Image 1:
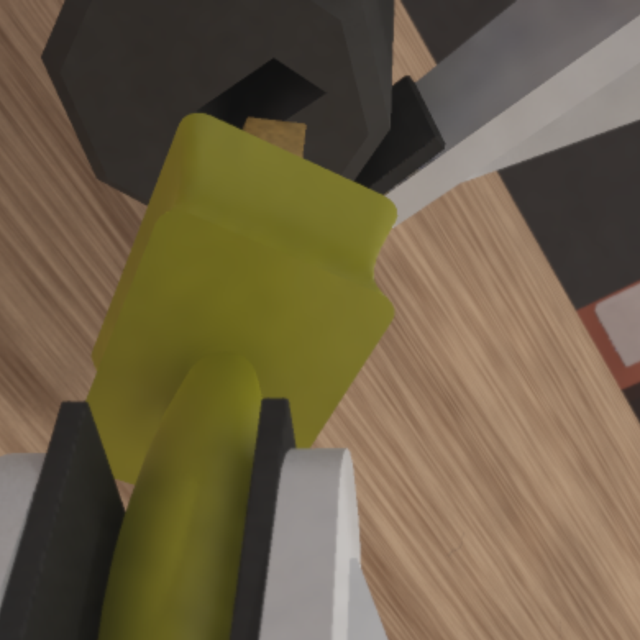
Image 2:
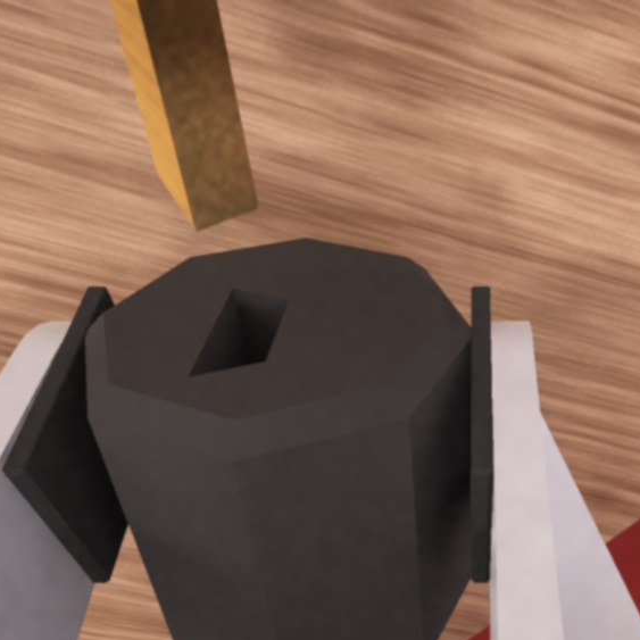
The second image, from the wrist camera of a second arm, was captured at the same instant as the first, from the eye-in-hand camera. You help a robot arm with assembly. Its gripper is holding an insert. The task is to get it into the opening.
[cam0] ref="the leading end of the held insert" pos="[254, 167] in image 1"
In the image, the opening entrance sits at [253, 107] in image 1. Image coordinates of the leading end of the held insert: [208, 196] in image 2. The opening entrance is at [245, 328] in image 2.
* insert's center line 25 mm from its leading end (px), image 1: [228, 333]
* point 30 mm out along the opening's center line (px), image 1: [222, 274]
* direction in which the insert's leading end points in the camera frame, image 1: [-0.01, -0.80, 0.59]
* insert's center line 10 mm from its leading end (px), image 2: [177, 63]
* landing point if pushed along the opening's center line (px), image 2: [239, 339]
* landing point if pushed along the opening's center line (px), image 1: [266, 99]

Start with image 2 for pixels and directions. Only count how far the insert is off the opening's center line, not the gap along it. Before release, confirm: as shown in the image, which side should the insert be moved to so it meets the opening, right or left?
Right

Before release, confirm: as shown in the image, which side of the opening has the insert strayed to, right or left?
Left

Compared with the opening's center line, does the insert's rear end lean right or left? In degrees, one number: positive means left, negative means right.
1

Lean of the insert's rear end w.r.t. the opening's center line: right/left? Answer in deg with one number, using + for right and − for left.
-1

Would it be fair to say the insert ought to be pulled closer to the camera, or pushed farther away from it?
pushed

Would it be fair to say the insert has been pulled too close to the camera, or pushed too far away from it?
pulled

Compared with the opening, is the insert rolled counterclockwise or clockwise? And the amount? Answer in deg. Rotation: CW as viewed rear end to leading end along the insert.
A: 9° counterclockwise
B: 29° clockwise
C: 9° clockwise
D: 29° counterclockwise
D

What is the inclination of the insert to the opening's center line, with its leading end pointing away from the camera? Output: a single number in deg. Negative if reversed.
-2

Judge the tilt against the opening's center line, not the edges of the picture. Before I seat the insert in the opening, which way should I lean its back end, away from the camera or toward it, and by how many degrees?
Toward the camera, by 2 degrees.
